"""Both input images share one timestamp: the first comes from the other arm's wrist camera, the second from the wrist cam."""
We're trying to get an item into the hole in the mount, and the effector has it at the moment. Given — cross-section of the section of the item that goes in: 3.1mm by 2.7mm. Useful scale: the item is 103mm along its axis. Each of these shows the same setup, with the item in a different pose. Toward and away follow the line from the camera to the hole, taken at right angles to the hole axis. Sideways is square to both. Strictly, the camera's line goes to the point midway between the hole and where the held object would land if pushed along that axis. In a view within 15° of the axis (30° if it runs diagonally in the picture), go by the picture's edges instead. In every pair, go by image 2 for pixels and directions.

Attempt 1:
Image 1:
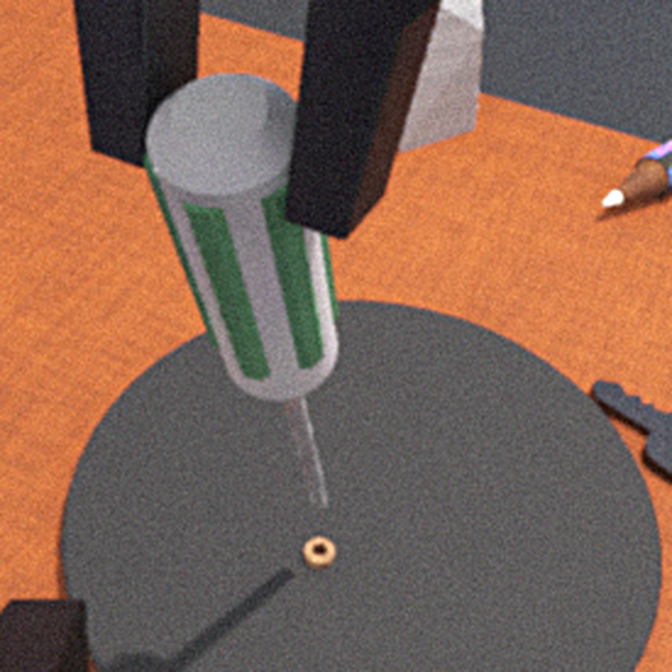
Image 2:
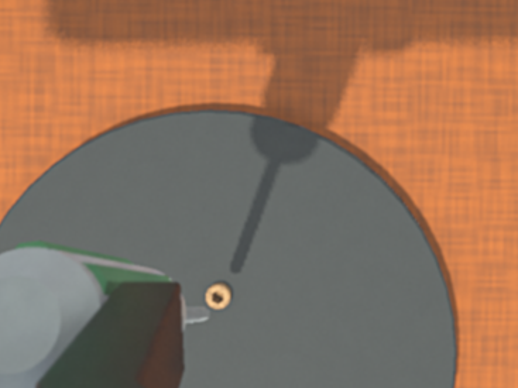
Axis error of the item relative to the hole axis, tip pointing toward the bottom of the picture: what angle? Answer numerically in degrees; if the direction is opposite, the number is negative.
15
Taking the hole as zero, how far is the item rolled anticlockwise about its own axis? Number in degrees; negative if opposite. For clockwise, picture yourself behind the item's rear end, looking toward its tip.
-1
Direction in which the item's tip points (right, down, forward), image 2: [-0.03, 0.24, 0.97]
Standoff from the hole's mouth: 18.1 mm

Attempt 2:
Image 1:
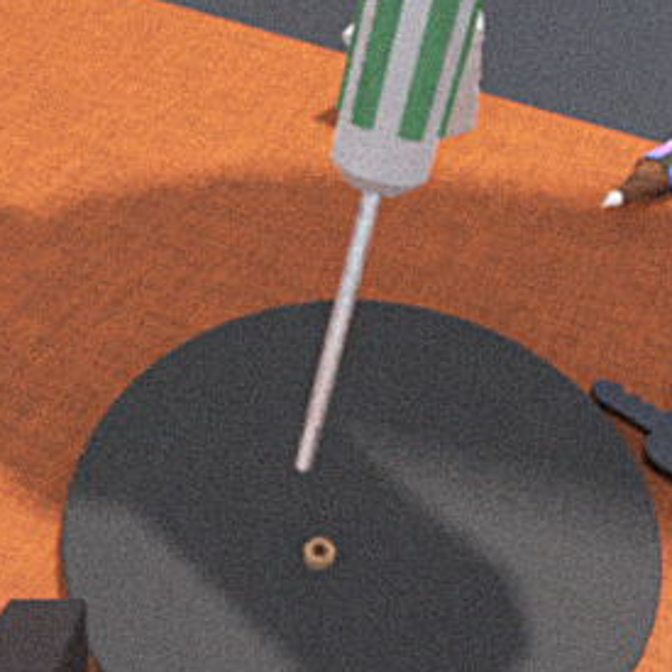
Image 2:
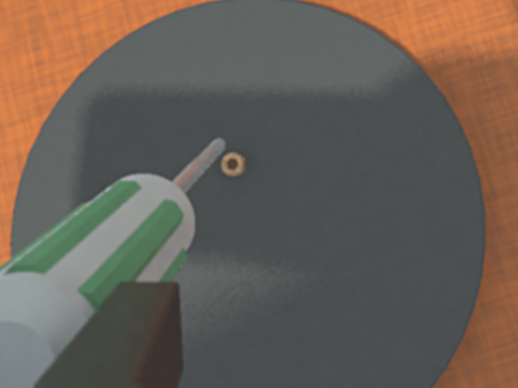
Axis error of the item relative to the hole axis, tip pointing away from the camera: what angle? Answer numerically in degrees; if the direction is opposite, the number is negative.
13
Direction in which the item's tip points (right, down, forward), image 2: [0.00, -0.17, 0.99]
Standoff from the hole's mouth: 25.7 mm

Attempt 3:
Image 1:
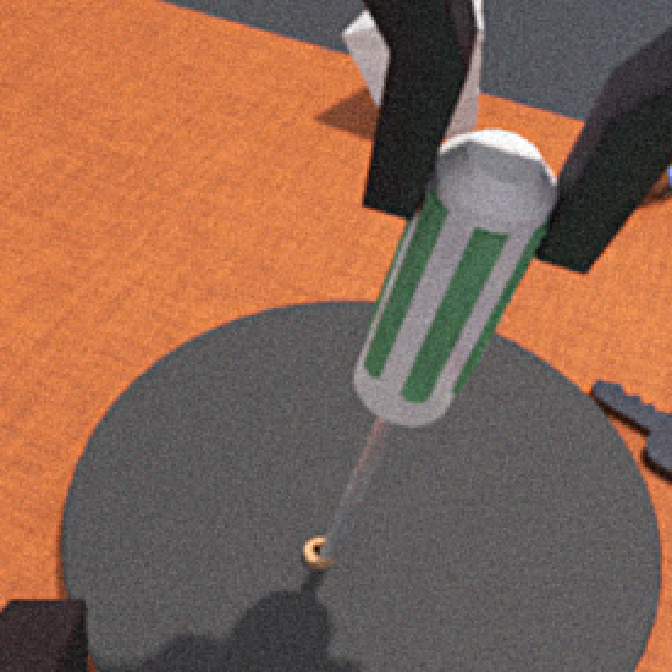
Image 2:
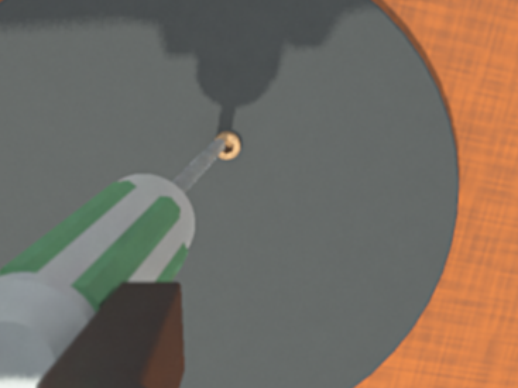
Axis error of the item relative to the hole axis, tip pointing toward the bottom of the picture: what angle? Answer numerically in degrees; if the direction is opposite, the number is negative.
3
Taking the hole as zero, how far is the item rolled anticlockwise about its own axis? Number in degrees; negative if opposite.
13
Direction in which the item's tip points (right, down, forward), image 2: [0.00, -0.17, 0.99]
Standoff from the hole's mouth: 0.4 mm

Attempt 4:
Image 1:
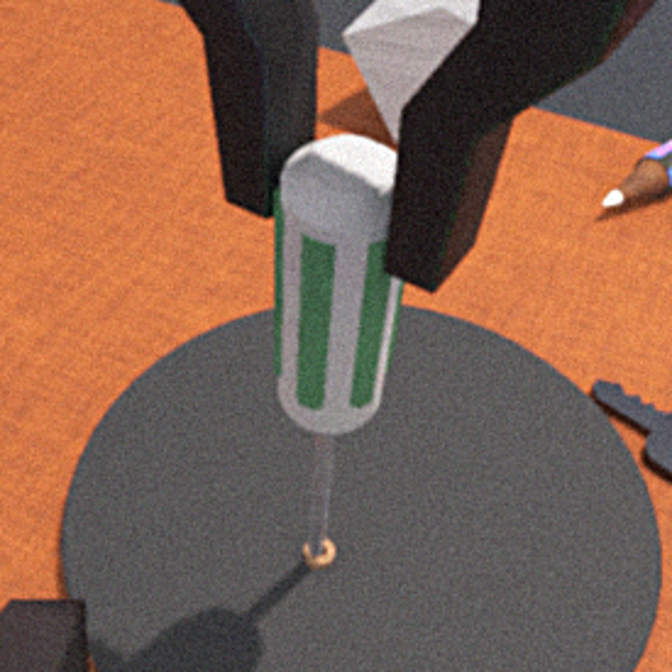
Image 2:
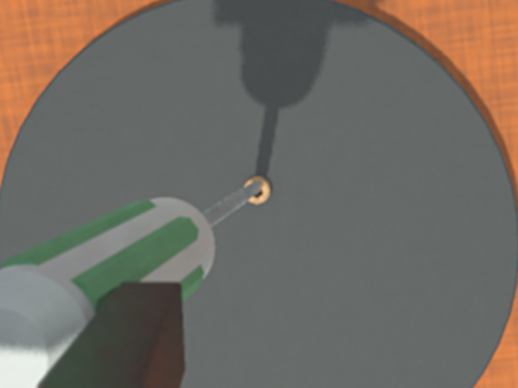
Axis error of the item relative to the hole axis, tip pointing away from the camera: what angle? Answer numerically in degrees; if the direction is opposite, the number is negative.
3
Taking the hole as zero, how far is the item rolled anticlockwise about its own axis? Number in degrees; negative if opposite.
-8
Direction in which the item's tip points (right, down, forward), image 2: [0.08, -0.06, 0.99]
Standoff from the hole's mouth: 1.9 mm
